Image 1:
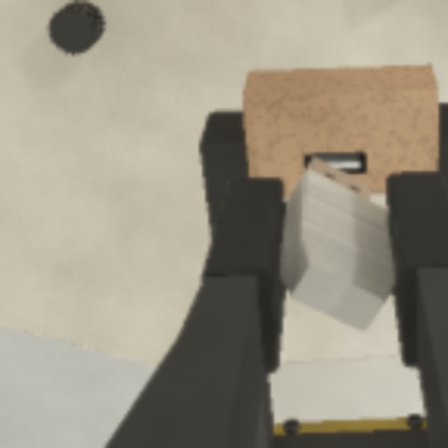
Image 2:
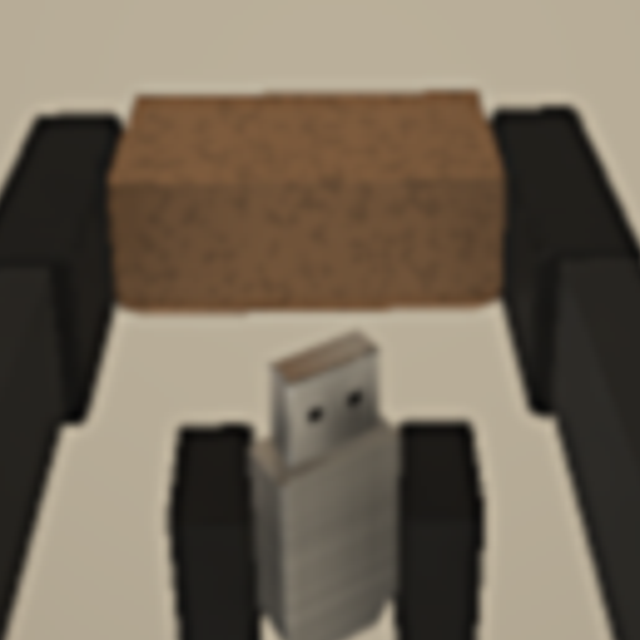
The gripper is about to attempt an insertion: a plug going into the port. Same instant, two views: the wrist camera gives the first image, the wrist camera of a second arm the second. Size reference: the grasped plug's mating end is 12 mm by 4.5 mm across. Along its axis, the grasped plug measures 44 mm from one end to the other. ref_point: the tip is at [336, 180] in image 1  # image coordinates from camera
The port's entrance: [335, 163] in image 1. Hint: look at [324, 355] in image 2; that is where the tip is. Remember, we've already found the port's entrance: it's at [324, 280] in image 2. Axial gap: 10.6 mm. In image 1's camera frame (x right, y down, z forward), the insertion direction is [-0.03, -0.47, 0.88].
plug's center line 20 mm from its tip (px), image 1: [336, 226]
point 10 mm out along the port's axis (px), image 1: [335, 187]
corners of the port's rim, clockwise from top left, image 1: [303, 153], [366, 151], [366, 173], [304, 175]
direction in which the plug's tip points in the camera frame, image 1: [-0.03, -0.38, 0.92]
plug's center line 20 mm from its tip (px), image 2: [326, 488]
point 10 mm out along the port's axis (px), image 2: [326, 360]
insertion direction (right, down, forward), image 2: [-0.01, -0.92, -0.40]
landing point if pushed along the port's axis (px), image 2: [323, 272]
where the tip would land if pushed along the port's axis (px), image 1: [335, 155]
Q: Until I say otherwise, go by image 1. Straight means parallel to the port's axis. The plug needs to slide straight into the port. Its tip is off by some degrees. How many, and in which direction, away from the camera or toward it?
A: 5.6 degrees, away from the camera.
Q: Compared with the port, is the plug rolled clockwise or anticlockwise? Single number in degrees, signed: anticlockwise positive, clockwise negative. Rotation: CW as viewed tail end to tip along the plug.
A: -31.4
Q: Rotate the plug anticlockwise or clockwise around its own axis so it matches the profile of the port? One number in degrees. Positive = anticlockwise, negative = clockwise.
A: 31.4
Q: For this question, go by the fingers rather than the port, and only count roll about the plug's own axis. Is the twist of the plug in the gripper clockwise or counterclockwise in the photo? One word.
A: clockwise
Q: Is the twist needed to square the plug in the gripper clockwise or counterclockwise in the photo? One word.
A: counterclockwise
